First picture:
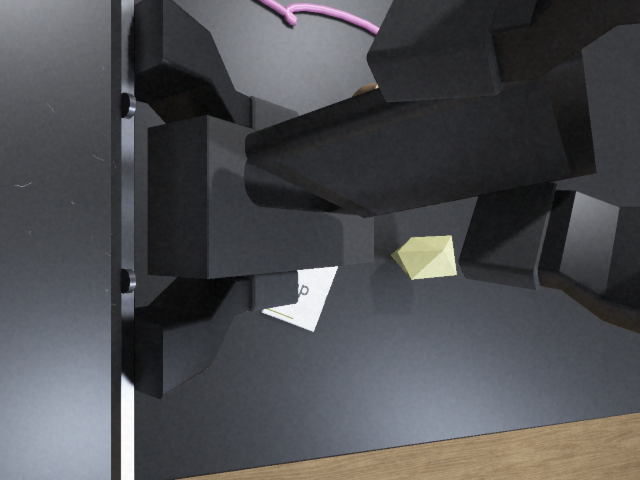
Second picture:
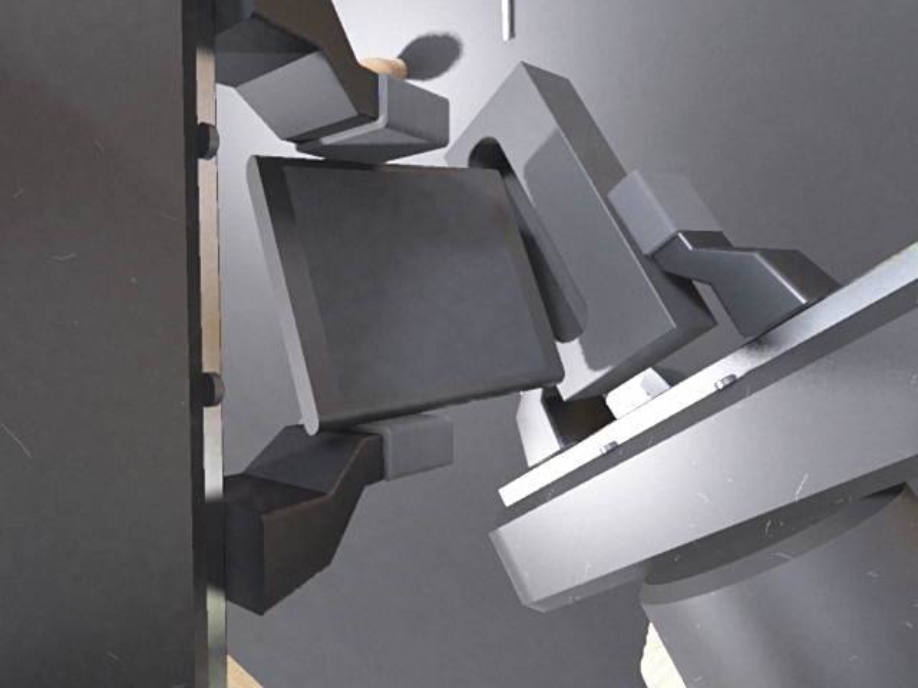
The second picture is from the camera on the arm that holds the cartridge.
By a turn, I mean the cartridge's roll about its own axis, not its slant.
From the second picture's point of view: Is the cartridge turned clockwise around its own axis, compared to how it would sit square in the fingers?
no

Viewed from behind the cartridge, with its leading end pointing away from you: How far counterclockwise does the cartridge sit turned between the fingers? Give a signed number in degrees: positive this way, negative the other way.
+20
